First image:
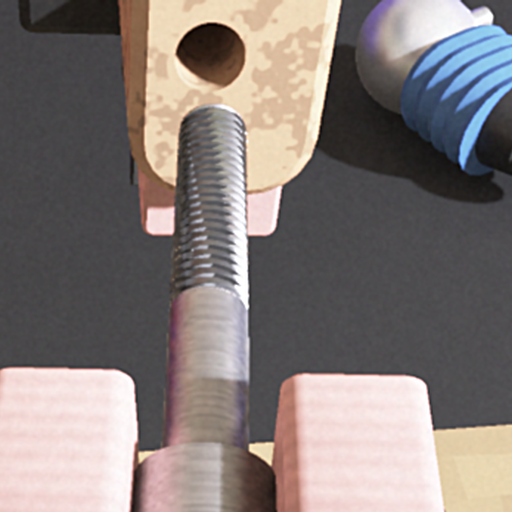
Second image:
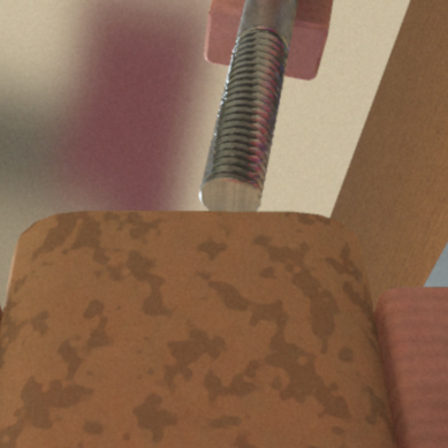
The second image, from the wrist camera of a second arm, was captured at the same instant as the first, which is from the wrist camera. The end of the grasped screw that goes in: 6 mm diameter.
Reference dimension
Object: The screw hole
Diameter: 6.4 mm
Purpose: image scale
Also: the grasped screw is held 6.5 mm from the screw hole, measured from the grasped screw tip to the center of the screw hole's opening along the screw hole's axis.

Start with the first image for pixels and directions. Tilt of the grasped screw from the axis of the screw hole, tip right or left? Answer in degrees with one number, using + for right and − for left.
+8
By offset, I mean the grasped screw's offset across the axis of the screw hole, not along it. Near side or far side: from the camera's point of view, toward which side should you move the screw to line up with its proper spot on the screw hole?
Near side
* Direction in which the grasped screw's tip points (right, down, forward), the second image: [-0.20, 0.85, -0.49]
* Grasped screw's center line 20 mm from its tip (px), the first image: [208, 302]
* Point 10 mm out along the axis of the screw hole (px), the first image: [222, 110]
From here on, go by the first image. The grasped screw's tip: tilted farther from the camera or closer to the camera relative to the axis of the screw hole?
Closer
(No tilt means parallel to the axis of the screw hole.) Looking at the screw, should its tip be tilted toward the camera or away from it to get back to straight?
away
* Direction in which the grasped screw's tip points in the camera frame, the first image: [0.04, -0.81, 0.59]
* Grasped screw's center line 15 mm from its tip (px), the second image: [253, 88]
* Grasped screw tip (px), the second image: [229, 200]
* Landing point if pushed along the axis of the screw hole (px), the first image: [205, 95]
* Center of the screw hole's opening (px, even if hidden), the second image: [191, 254]
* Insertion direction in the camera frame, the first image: [-0.07, -0.68, 0.73]
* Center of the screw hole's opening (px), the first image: [210, 57]
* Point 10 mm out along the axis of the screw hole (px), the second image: [191, 175]
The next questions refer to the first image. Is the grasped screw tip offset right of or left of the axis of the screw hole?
Left
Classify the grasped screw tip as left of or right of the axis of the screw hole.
Left
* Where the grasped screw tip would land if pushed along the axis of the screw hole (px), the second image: [231, 253]
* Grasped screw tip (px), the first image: [212, 129]
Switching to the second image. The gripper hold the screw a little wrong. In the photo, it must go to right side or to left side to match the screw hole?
Left side
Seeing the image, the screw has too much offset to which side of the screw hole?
The right
